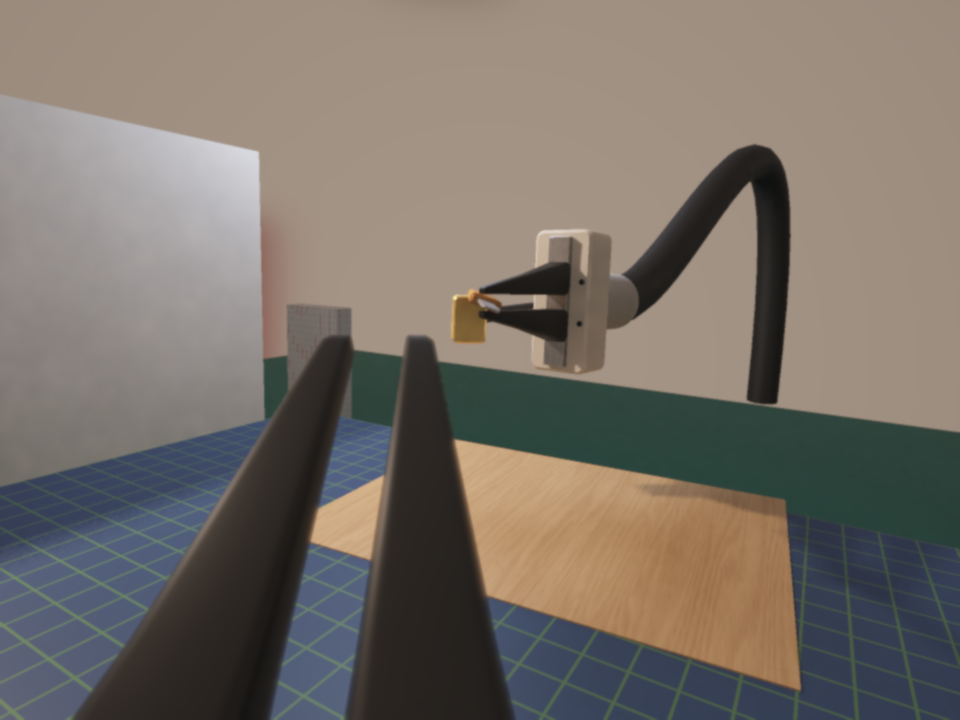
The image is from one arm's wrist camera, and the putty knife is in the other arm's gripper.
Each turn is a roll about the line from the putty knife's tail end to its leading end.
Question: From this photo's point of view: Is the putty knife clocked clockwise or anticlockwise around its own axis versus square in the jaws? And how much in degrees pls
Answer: clockwise, 18°

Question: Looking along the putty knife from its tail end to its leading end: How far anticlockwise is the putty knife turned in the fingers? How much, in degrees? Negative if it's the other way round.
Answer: 18

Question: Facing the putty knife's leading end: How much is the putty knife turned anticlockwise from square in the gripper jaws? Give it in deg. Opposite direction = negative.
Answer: -18
